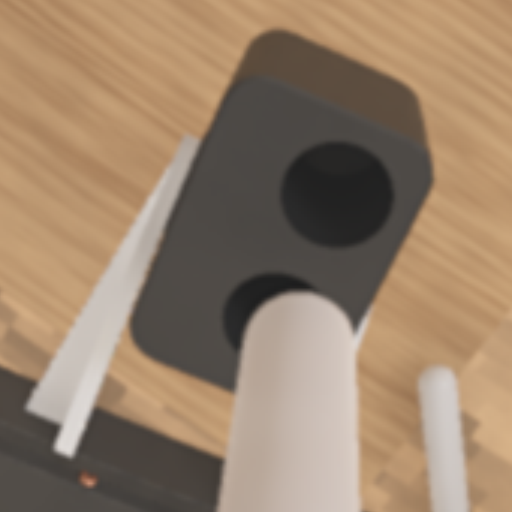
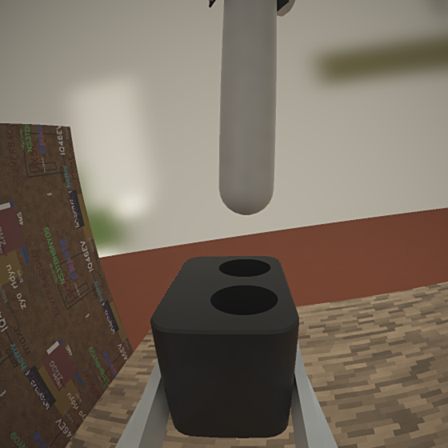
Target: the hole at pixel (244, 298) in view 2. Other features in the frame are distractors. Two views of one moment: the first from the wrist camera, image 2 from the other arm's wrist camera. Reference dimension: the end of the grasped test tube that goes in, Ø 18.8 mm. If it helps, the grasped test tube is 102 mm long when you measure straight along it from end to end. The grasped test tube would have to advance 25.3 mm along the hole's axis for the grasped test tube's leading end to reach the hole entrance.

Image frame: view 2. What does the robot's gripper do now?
Move the grasped test tube 14.1 mm to the near side. Then push it straight in.
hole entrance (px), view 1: x=275, y=321
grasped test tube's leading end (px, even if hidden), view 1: x=301, y=322
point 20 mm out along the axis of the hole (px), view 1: x=268, y=369
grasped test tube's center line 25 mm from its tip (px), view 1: x=296, y=397
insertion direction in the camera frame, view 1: [0.00, -0.37, 0.93]
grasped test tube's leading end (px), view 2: x=245, y=214
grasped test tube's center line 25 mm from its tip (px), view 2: x=247, y=141
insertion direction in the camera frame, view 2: [0.01, 0.96, 0.27]
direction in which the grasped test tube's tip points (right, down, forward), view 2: [-0.02, 0.95, 0.30]
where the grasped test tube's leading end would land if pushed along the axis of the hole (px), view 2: x=246, y=281
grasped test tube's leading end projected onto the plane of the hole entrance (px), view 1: x=307, y=265
